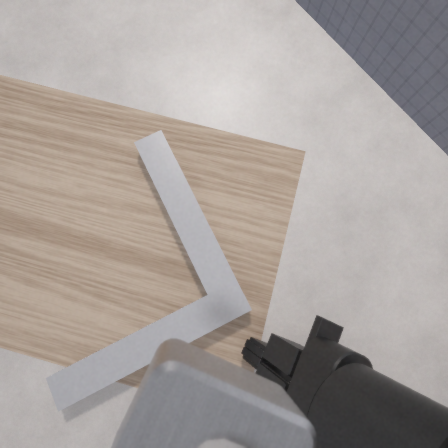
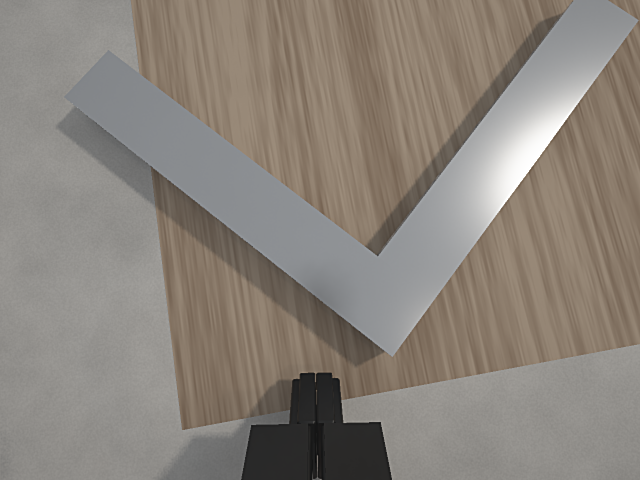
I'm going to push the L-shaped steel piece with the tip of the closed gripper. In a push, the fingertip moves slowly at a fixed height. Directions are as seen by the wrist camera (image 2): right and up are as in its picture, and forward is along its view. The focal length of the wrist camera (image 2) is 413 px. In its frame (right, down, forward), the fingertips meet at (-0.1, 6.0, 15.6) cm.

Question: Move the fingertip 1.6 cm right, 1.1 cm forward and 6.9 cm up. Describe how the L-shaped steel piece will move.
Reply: It slides along with almost no turn.

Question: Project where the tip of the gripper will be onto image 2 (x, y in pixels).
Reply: (355, 216)

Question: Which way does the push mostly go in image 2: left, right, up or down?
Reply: up
